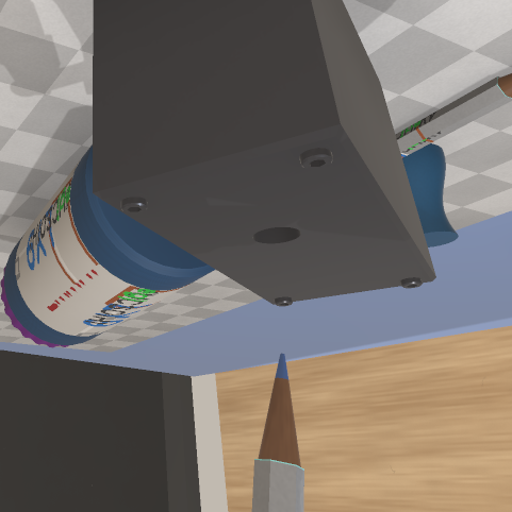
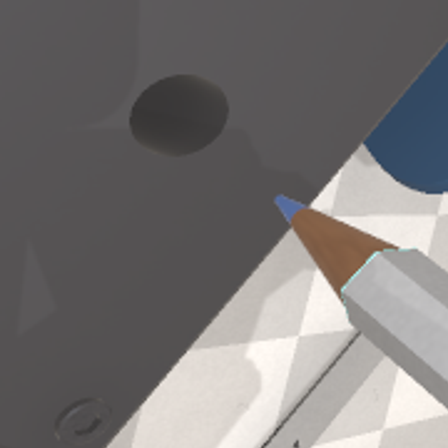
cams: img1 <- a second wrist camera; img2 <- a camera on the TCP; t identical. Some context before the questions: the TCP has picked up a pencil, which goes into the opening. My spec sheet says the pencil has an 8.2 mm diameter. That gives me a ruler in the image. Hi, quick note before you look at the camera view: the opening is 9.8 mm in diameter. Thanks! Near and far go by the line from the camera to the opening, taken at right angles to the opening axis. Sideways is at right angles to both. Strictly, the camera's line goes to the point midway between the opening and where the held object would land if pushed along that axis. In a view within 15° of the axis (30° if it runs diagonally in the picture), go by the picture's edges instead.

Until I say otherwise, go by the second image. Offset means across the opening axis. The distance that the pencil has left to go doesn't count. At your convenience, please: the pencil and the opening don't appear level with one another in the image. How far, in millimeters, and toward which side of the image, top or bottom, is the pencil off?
Toward the bottom, 4 mm
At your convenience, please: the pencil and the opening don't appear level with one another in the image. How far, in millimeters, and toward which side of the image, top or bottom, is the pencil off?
Toward the bottom, 4 mm
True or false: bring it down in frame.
False
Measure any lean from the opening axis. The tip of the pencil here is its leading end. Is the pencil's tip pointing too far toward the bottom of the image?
No
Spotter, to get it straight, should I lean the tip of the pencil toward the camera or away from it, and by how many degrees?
Away from the camera, 7.1°
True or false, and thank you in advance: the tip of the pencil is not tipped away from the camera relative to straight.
True
